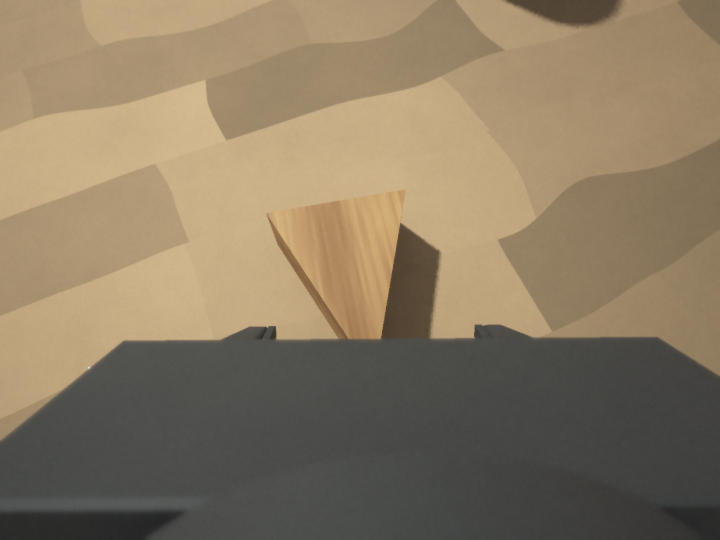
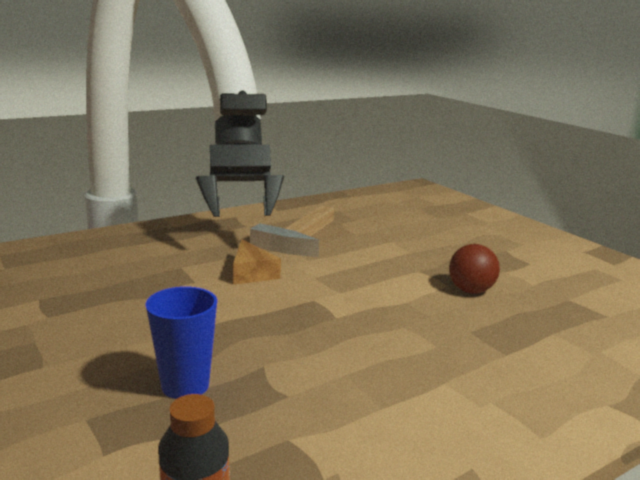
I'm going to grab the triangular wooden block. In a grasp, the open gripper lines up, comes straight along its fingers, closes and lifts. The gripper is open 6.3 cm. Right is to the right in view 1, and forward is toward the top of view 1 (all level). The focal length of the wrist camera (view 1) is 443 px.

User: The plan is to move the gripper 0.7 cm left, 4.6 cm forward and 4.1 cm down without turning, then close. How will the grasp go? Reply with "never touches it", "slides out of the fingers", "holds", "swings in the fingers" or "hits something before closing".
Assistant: holds

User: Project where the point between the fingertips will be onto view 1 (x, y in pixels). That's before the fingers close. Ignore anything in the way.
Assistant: (354, 257)

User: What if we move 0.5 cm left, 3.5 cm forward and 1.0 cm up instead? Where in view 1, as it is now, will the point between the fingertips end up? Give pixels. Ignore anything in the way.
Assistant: (360, 219)

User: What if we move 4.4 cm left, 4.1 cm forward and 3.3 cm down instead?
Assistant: (268, 260)

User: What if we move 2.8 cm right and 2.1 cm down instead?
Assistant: (451, 347)

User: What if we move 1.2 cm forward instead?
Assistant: (374, 296)
